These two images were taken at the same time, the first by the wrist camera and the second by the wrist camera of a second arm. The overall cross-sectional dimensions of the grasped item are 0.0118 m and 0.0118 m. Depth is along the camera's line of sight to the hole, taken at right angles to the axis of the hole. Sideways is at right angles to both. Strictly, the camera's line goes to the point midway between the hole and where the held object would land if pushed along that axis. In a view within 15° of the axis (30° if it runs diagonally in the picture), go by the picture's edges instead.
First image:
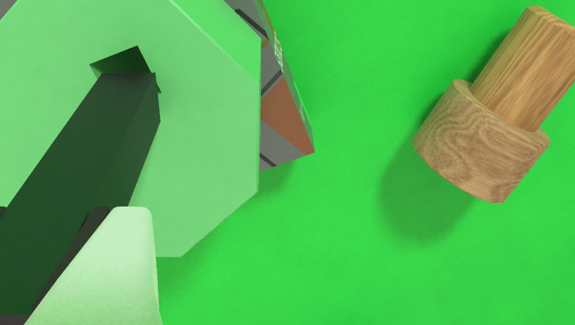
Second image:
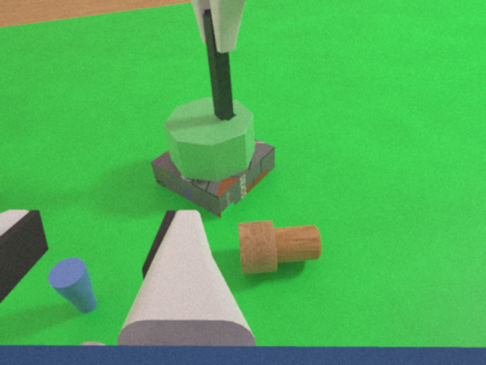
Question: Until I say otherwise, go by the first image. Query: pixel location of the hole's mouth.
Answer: [125, 78]
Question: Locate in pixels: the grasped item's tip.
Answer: [131, 97]
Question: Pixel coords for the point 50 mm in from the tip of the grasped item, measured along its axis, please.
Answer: [68, 216]
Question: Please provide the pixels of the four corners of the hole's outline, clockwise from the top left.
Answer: [88, 64], [137, 45], [161, 92], [114, 110]
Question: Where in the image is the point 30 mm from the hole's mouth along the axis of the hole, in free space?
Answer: [92, 134]
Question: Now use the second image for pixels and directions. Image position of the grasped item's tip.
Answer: [224, 115]
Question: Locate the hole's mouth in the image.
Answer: [227, 115]
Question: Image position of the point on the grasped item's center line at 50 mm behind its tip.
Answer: [218, 56]
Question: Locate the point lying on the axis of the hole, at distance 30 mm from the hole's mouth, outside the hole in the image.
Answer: [224, 82]
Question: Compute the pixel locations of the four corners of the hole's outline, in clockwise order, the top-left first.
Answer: [217, 116], [226, 110], [237, 114], [228, 121]
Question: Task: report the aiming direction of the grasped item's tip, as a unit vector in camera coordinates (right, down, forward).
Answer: [0.05, 0.74, 0.67]
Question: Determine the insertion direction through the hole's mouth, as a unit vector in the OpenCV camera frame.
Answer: [0.05, 0.74, 0.67]
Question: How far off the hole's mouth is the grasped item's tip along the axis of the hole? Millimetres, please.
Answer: 2.3 mm
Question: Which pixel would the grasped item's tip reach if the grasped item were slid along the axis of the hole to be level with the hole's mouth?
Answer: [224, 117]
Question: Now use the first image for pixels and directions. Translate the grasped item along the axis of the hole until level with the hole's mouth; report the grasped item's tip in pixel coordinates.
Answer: [133, 93]
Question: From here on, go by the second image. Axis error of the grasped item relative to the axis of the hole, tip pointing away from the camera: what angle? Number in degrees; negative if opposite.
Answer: 0
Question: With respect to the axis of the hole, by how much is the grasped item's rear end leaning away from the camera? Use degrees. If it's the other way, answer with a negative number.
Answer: 0
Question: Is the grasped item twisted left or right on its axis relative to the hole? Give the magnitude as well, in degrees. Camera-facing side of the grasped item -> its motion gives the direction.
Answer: left, 21°
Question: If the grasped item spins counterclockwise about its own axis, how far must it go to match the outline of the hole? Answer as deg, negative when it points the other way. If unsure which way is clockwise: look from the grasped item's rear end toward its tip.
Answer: 21
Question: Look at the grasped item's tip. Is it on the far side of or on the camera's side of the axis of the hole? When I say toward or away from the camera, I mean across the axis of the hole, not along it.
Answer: camera's side
